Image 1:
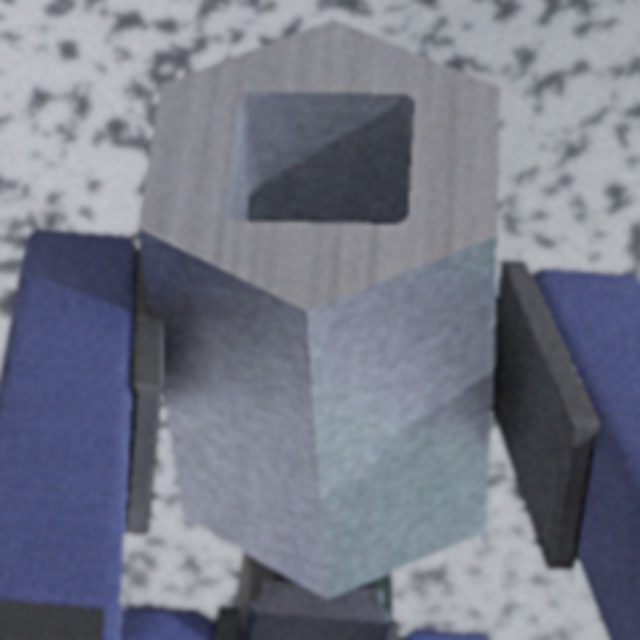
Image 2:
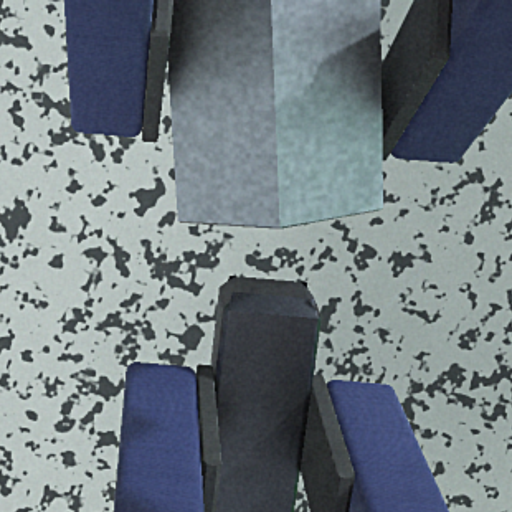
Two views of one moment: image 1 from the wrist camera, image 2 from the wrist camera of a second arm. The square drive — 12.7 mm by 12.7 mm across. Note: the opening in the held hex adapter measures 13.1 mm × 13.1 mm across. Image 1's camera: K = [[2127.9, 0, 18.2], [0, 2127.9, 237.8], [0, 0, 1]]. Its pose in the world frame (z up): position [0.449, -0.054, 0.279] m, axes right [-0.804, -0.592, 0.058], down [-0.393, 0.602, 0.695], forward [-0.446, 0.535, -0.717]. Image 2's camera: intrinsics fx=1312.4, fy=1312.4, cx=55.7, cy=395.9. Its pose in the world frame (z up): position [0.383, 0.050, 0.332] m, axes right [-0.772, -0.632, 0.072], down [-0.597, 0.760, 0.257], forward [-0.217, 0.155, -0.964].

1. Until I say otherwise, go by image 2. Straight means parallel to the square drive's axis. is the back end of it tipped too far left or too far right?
left
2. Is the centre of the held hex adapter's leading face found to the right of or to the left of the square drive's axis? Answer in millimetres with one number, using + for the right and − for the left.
-0.3
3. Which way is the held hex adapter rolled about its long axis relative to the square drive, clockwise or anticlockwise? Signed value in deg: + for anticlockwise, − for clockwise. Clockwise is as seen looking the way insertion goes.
-4
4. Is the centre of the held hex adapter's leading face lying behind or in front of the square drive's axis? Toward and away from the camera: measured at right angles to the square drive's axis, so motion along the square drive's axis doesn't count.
behind
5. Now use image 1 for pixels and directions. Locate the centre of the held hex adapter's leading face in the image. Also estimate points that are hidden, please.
[337, 454]
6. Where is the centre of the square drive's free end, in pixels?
[324, 543]
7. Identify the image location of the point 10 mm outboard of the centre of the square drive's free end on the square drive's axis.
[338, 479]
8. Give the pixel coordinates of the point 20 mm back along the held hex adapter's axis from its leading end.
[329, 306]
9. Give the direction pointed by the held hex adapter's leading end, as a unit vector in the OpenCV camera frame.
[0.14, 0.66, 0.74]
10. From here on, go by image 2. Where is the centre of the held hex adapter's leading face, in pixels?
[278, 205]
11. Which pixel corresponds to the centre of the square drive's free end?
[270, 286]
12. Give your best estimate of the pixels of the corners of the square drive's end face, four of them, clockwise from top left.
[229, 274], [306, 280], [315, 300], [233, 293]
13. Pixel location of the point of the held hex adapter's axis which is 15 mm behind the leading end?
[274, 88]
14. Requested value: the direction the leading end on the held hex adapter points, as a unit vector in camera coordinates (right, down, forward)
[0.09, 0.94, 0.32]
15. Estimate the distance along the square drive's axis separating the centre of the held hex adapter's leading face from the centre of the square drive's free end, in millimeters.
10.4 mm
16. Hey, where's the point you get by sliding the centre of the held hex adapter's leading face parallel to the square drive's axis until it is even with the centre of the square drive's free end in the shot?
[268, 282]
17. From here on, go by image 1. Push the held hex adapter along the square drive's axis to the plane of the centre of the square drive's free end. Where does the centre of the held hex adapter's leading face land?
[322, 522]
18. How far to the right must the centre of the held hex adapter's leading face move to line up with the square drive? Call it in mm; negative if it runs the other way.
0.5
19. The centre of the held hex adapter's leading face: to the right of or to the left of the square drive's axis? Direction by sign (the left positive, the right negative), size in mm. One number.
0.5
